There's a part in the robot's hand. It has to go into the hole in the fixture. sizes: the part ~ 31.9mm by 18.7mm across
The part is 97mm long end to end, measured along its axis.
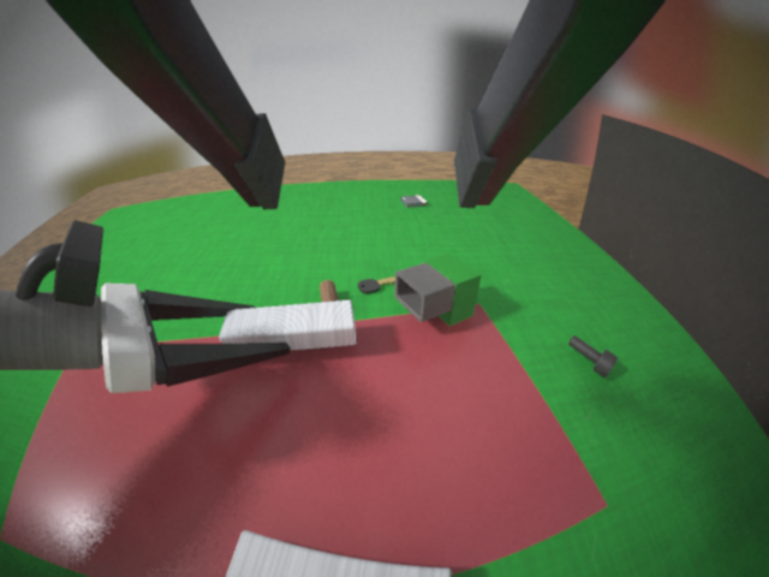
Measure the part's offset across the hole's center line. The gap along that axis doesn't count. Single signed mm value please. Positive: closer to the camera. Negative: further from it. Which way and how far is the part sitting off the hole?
-5.2
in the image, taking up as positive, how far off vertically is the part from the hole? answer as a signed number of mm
-4.2 mm
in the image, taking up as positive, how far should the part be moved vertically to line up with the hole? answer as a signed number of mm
+4.2 mm
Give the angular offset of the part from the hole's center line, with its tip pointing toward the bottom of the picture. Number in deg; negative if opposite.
14
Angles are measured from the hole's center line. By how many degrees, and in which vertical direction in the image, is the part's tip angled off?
14° down
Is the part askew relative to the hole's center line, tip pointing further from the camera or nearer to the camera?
nearer
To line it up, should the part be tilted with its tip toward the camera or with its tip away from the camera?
Tilt it 16° with its tip away from the camera.
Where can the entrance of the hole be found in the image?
(408, 296)
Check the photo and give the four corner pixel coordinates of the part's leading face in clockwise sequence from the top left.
(351, 300), (354, 326), (356, 343), (352, 317)
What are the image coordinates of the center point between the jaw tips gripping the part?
(271, 327)
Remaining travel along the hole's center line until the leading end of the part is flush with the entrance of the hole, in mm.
46.4 mm
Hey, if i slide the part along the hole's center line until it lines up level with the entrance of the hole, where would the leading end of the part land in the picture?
(407, 302)
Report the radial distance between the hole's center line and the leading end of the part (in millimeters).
6.7
